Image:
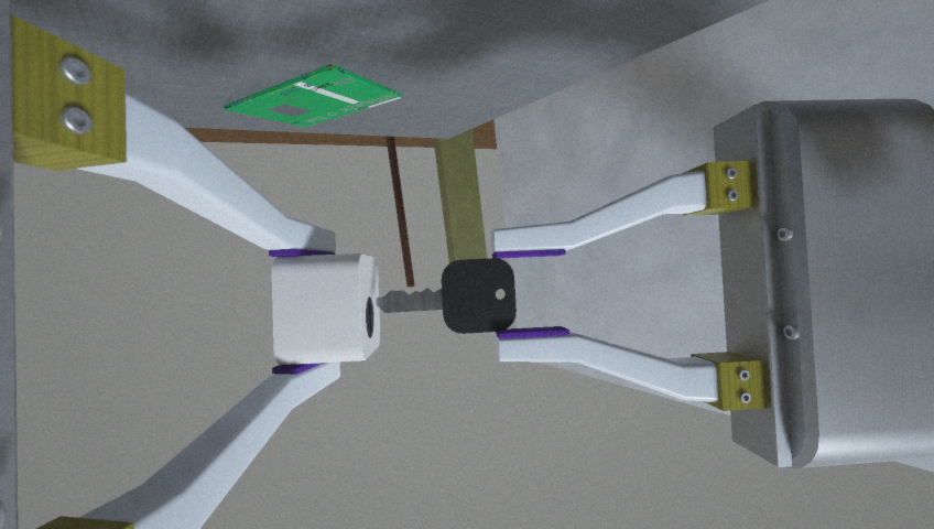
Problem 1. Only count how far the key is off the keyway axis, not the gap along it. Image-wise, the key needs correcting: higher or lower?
Lower
